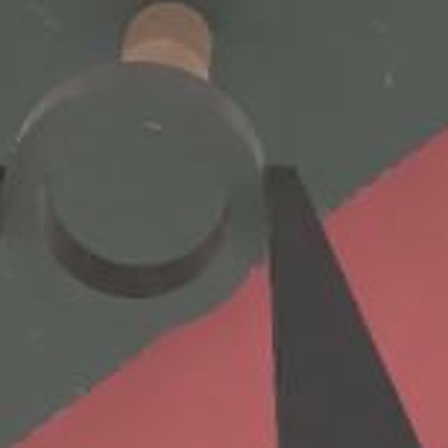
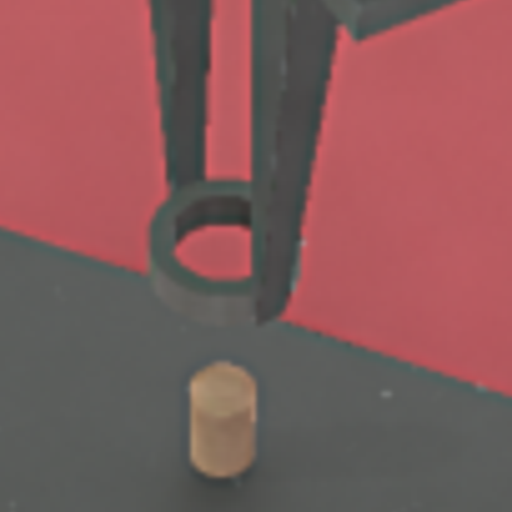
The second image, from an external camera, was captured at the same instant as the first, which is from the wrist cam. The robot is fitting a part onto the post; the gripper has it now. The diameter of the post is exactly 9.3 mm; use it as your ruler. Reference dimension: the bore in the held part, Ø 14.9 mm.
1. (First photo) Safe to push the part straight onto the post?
Yes. It's lined up and straight, so guide it straight on.
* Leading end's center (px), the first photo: (139, 182)
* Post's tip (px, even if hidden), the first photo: (161, 89)
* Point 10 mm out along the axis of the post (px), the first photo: (155, 122)
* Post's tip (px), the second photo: (223, 381)
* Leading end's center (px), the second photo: (224, 266)
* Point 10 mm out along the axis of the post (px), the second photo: (224, 338)
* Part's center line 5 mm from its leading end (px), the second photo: (224, 243)
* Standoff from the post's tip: 26 mm
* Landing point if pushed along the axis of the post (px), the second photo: (221, 378)
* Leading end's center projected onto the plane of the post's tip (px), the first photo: (155, 89)
